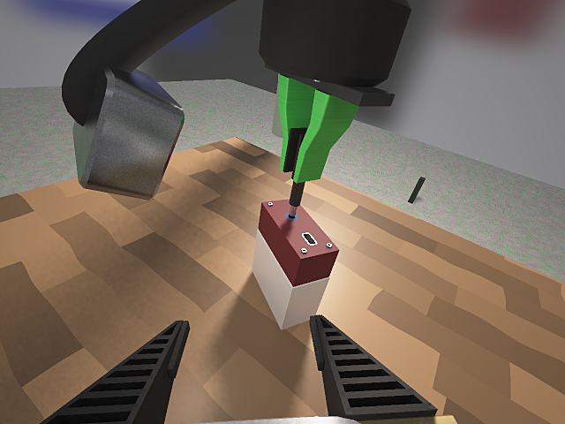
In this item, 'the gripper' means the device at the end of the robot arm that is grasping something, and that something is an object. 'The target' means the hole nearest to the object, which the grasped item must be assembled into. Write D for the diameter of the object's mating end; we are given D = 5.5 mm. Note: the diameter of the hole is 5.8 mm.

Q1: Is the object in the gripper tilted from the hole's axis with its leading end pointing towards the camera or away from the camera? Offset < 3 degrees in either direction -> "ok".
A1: ok
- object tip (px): [292, 214]
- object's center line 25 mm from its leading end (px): [297, 187]
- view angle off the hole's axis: 56 degrees
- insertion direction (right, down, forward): [-0.16, 0.80, 0.58]
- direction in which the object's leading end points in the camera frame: [-0.15, 0.80, 0.59]
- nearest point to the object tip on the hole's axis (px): [292, 214]
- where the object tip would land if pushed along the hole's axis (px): [291, 216]
